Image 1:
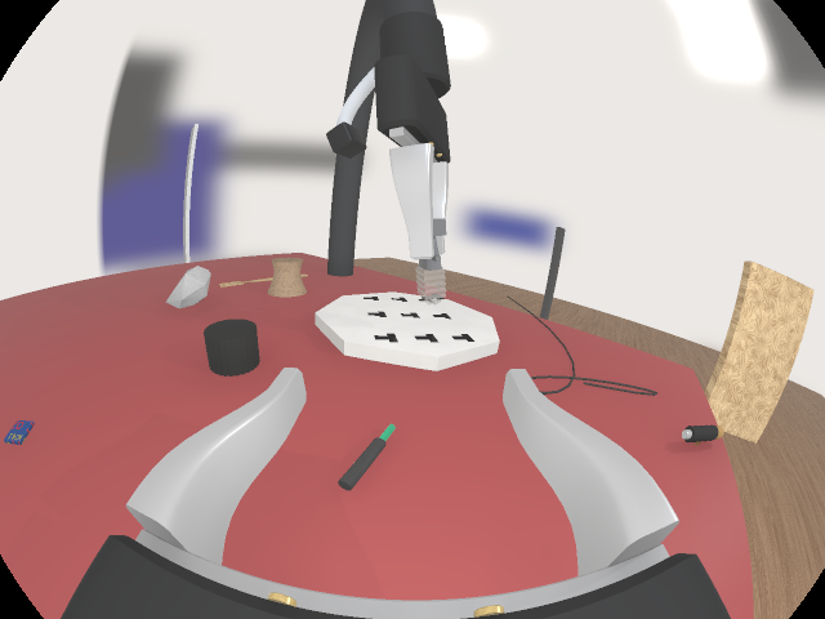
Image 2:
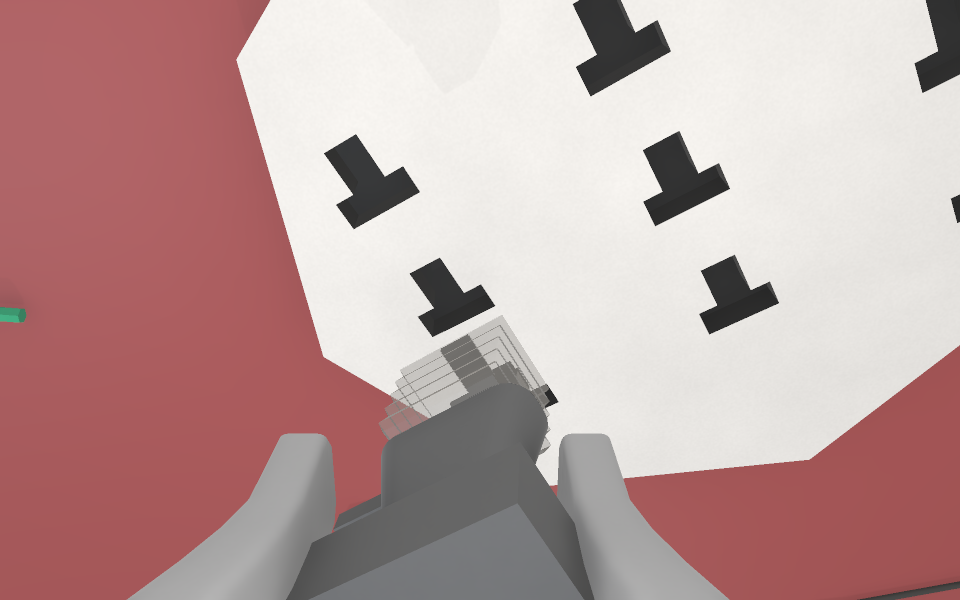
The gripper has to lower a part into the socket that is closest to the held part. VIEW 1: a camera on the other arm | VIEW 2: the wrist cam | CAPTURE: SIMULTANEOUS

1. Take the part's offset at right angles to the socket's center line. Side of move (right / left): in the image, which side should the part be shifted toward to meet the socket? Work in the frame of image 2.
Left

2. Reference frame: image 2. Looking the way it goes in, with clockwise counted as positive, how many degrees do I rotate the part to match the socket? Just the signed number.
+1.8

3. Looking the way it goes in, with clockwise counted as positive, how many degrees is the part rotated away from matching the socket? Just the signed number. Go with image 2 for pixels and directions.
-1.8

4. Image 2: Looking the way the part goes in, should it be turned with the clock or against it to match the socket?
With it

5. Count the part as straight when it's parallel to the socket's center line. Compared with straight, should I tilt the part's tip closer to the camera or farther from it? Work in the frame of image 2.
Closer to the camera.

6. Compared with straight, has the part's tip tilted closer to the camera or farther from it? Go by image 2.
Farther from the camera.

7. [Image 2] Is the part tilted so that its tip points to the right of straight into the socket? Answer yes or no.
yes

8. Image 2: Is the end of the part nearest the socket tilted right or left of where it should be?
right
